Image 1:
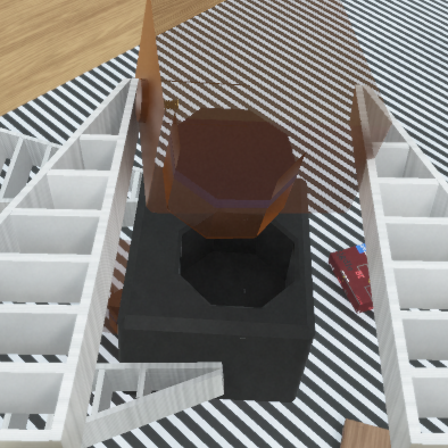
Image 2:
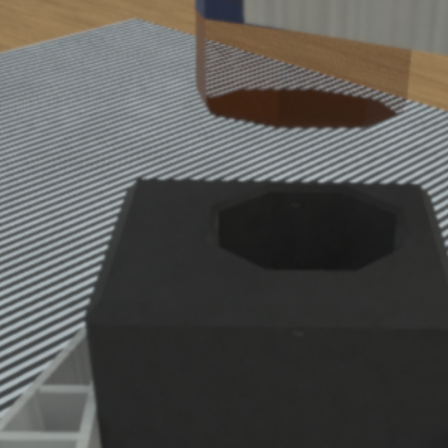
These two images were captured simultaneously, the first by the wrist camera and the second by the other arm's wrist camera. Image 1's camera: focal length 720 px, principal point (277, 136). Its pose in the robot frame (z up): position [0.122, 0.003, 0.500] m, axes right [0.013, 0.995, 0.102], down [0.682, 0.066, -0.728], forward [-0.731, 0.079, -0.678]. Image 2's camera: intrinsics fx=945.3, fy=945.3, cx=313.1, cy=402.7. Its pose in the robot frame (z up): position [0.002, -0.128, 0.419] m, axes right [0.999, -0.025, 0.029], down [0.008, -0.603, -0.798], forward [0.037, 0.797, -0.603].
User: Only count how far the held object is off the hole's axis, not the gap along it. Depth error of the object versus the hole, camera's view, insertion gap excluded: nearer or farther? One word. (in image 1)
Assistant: farther

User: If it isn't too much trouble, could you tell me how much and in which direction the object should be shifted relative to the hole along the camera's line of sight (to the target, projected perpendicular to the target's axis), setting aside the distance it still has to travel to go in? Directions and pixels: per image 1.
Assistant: 1.6 mm toward the camera

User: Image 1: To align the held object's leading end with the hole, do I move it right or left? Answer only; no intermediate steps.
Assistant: right

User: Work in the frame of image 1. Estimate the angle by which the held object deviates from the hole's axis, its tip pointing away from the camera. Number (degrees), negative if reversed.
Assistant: 1

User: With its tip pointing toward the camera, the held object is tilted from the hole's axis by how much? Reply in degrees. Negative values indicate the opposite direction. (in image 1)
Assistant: -1

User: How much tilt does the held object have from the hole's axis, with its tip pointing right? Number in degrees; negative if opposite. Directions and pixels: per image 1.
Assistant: -7
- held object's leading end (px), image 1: (221, 193)
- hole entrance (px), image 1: (238, 254)
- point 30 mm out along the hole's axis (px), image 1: (250, 174)
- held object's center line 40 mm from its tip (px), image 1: (260, 66)
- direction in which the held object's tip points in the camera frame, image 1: [-0.25, 0.69, 0.68]
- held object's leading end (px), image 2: (299, 107)
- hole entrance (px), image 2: (308, 223)
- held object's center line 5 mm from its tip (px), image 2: (300, 70)
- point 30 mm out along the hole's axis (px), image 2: (314, 27)
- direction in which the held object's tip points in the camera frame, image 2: [-0.05, 0.88, 0.48]
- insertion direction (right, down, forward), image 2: [-0.03, 0.81, 0.58]
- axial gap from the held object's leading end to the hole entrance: 20.6 mm
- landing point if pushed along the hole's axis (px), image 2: (296, 239)
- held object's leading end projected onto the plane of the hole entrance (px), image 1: (215, 246)

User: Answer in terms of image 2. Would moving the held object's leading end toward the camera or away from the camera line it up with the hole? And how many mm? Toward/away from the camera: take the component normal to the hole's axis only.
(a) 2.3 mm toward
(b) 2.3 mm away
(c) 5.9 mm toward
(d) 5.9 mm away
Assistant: d

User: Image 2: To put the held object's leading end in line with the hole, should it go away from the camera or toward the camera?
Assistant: away
